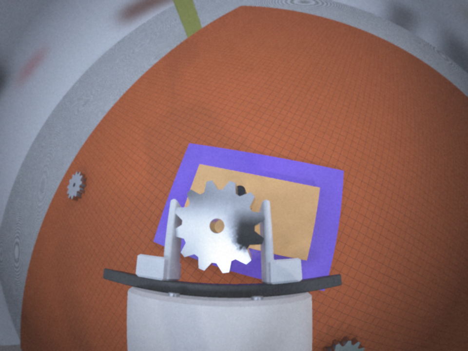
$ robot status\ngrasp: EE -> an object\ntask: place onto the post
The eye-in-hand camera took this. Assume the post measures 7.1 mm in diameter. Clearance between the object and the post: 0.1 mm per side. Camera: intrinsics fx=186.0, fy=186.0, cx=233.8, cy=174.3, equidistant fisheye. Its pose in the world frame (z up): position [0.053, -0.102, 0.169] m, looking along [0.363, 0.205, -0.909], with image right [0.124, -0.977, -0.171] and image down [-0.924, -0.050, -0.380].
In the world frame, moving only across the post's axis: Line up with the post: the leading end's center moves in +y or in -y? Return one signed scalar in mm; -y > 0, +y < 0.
5

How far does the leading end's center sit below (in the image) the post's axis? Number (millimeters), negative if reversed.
24

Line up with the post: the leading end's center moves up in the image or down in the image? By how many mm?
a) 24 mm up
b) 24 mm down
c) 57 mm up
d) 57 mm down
a

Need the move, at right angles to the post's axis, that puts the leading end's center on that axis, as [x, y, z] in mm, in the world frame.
[25.0, -5.3, 0.0]

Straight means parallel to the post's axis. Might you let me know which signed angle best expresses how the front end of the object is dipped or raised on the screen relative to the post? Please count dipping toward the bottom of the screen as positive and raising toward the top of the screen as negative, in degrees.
-4.7°

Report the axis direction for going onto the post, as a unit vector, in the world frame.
[0.00, 0.00, -1.00]

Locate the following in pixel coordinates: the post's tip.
[239, 190]

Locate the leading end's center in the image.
[221, 226]

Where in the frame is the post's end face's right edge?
[245, 190]

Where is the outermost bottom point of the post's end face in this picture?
[239, 196]

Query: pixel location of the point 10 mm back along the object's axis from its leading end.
[217, 226]

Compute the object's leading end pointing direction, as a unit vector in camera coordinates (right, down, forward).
[0.13, 0.31, 0.94]

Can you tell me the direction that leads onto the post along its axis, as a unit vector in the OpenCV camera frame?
[0.17, 0.38, 0.91]

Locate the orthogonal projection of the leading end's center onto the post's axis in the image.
[236, 183]

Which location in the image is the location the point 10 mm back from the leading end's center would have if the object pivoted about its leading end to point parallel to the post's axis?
[216, 224]

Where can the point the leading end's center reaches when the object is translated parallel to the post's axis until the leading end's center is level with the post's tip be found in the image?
[226, 229]
